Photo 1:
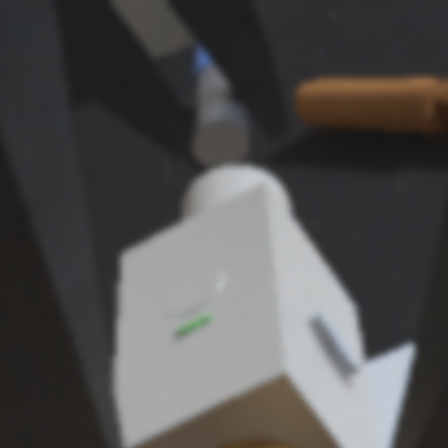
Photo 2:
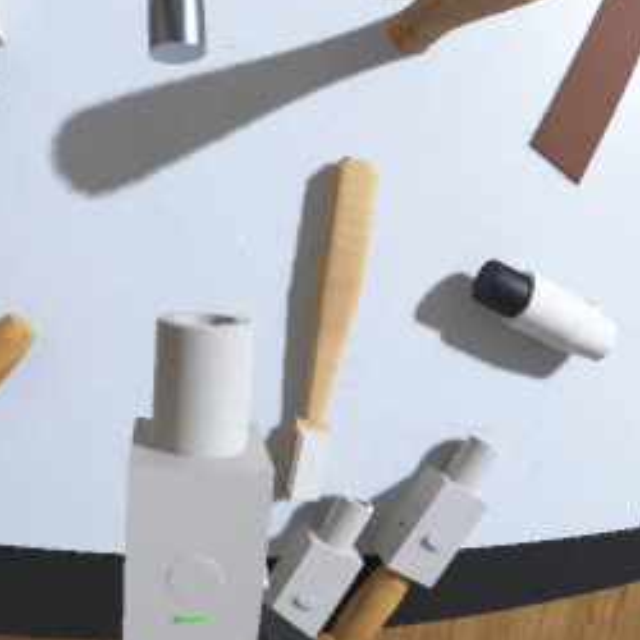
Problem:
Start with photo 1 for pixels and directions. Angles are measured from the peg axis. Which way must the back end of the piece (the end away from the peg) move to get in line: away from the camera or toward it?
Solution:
Toward it

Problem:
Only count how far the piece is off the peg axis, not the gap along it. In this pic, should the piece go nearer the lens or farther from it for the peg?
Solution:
Farther

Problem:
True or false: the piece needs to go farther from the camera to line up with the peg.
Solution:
True

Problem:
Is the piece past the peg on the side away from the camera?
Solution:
No

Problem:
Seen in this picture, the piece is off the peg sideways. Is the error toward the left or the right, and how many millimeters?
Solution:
Toward the right, 1.7 mm

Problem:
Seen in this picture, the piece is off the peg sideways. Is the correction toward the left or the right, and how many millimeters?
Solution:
Toward the left, 1.7 mm
